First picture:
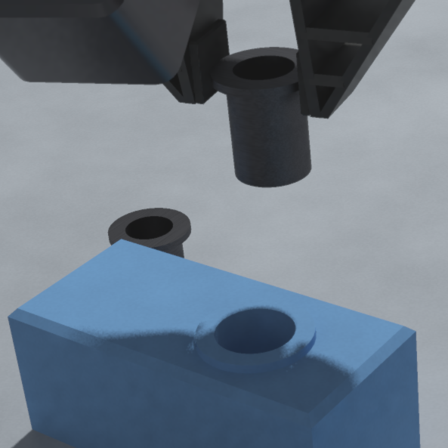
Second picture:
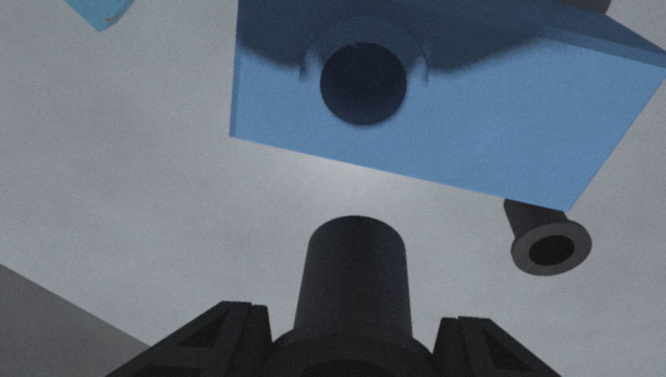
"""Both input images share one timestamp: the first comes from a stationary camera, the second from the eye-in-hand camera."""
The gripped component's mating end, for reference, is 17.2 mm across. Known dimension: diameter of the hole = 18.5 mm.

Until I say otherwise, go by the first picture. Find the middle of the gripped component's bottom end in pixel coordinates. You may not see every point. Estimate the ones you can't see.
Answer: (273, 169)
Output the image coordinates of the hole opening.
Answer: (255, 330)
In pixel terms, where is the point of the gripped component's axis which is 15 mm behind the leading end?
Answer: (267, 108)
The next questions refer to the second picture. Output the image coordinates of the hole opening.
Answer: (363, 86)
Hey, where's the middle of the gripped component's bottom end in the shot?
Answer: (356, 252)
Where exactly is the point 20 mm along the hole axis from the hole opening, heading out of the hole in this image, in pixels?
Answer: (360, 132)
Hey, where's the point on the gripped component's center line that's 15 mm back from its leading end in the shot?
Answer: (352, 325)
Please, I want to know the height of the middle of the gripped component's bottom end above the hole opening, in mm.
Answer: 32.0
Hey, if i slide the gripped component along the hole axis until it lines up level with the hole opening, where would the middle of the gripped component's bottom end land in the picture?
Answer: (361, 155)
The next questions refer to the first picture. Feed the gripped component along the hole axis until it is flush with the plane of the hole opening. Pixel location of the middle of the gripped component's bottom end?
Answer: (284, 291)
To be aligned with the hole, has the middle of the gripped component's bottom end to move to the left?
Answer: yes
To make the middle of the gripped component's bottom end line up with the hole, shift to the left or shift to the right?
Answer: left
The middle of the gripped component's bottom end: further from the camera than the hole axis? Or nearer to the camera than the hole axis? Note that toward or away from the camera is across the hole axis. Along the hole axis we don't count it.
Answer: further
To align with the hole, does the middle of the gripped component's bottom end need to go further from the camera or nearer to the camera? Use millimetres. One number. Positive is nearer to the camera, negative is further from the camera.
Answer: 15.5
